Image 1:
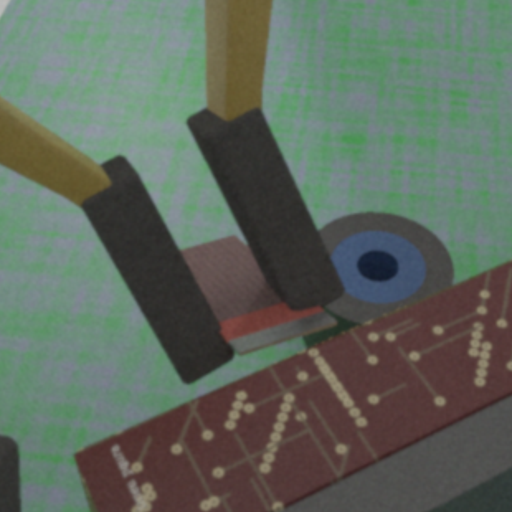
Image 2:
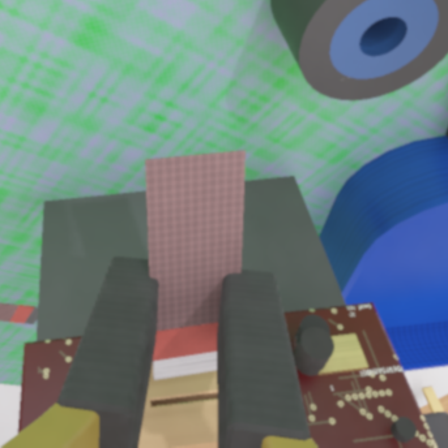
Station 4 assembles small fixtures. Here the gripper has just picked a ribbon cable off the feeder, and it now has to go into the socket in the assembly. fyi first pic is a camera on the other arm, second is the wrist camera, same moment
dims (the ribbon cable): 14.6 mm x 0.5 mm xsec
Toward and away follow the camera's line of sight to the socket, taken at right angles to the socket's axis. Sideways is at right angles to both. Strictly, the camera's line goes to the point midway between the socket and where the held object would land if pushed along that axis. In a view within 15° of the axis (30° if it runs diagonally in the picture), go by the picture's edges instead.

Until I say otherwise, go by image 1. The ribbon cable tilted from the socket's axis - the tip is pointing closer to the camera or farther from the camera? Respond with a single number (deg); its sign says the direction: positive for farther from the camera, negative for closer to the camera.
-25

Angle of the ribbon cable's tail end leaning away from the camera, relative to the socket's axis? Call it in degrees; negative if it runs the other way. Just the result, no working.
+25

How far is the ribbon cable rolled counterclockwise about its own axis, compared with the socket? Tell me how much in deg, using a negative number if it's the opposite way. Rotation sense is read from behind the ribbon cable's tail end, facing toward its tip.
+4

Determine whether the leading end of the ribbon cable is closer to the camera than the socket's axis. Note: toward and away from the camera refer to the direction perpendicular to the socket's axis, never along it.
No

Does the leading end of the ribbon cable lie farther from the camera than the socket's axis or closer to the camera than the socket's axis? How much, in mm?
Farther, 1.8 mm

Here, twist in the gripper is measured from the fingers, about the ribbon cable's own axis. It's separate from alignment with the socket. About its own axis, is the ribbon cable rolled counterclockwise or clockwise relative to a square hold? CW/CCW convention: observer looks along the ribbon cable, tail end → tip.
Counterclockwise

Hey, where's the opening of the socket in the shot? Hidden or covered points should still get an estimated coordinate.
x=315, y=377

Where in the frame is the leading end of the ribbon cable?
x=289, y=338

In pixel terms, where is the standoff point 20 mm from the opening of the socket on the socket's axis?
x=245, y=273

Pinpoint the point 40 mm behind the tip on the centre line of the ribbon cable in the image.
x=195, y=246

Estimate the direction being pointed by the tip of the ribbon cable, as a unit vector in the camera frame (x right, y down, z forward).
[0.39, 0.30, -0.87]

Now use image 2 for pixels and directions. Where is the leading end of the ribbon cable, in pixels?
x=196, y=372

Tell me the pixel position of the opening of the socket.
x=192, y=397

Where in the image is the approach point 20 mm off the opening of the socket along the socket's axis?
x=196, y=356

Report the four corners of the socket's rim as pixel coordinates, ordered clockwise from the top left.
x=150, y=400, x=233, y=389, x=234, y=395, x=150, y=406

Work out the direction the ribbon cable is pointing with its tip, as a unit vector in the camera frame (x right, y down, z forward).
[0.03, 0.94, 0.34]

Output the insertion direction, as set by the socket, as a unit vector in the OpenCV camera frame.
[0.03, 0.70, 0.72]

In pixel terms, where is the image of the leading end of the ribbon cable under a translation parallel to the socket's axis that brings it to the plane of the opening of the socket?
x=194, y=387

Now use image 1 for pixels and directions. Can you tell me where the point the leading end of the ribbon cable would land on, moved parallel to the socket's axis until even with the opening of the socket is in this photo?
x=319, y=383
